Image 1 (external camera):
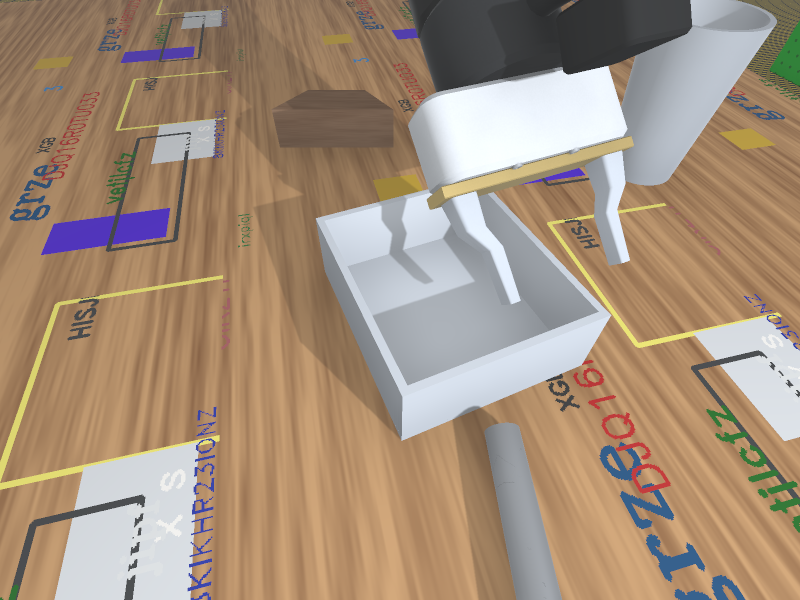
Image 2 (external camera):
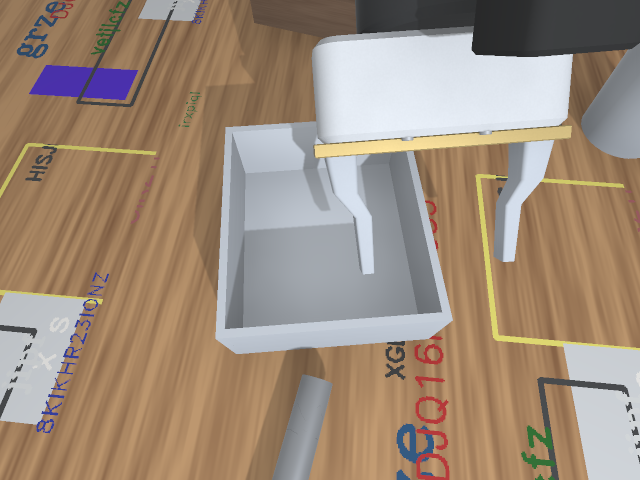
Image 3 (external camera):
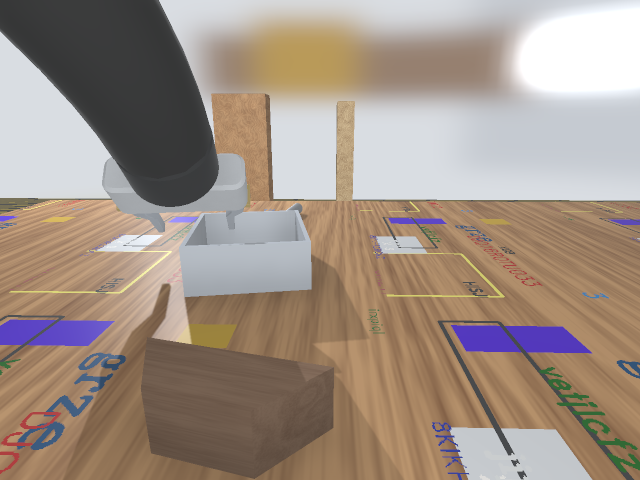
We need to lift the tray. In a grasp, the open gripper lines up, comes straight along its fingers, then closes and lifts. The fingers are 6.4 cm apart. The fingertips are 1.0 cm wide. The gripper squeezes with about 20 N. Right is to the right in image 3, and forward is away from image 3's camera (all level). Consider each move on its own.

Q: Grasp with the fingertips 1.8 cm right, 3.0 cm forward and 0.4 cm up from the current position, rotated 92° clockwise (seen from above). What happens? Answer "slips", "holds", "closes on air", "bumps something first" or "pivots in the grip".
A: holds

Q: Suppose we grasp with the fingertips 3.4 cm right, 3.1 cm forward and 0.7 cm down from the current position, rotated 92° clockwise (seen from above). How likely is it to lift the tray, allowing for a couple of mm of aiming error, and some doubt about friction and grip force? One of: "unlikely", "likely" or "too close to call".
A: likely

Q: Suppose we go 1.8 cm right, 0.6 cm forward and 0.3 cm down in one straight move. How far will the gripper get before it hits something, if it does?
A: All the way

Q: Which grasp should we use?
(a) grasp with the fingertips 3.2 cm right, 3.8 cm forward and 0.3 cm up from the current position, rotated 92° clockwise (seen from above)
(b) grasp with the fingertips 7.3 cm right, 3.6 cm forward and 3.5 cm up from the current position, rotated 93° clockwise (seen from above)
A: (a)

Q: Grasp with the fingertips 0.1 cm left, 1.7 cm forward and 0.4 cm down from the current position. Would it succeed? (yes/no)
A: yes
